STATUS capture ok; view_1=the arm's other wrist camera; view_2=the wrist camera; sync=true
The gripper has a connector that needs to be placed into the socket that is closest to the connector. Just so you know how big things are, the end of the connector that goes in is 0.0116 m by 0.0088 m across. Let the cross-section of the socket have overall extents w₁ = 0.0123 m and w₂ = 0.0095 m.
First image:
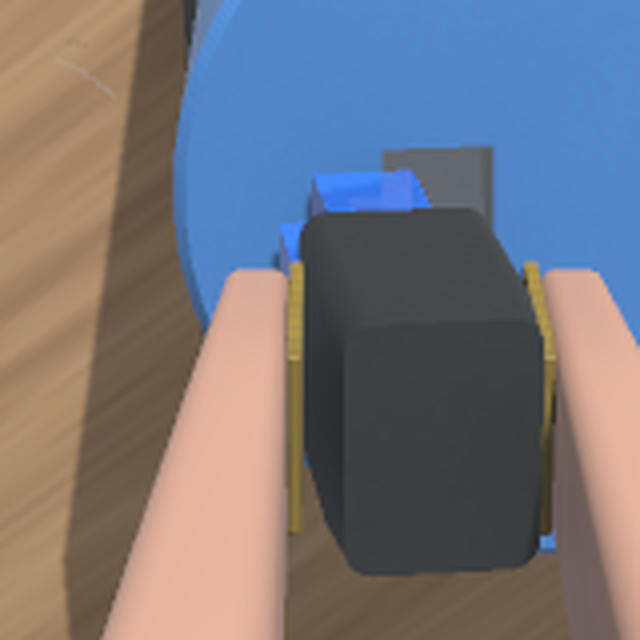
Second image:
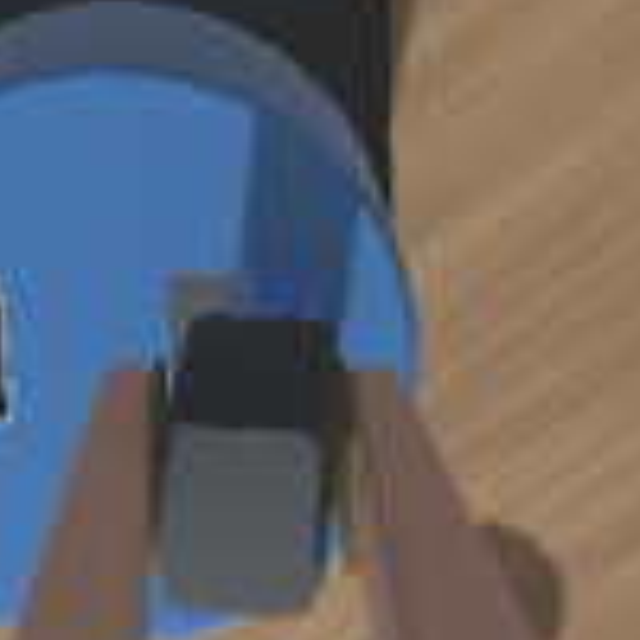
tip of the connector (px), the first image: (361, 255)
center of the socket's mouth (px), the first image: (439, 236)
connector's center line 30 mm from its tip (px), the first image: (430, 418)
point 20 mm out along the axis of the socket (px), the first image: (452, 354)
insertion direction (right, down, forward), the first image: [0.00, -0.38, 0.93]
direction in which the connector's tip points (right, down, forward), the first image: [-0.11, -0.32, 0.94]
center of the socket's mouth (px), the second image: (215, 343)
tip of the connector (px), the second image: (276, 334)
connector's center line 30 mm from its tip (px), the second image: (245, 493)
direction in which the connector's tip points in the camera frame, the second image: [0.11, -0.41, 0.91]
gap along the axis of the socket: 0.8 mm
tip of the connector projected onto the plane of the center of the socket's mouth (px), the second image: (276, 331)
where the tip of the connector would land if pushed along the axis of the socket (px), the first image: (361, 251)

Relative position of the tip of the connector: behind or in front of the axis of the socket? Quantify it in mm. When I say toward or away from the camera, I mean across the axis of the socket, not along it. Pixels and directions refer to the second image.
in front, 0.6 mm

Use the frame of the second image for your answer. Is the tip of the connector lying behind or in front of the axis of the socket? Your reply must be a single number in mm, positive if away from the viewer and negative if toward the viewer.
-0.6

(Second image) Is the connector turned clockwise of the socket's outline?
Yes.

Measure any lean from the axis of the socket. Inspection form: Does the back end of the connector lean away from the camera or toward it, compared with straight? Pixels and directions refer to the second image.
The back end leans 3° away from the camera.

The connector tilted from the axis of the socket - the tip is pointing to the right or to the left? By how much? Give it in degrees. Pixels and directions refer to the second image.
right, 7°

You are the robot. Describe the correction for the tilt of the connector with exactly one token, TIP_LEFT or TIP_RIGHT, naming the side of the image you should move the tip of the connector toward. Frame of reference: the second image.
TIP_LEFT

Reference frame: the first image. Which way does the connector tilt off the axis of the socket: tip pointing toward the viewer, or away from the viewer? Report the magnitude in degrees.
away, 3°

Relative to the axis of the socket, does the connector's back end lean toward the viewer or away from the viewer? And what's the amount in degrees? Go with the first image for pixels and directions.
toward, 3°
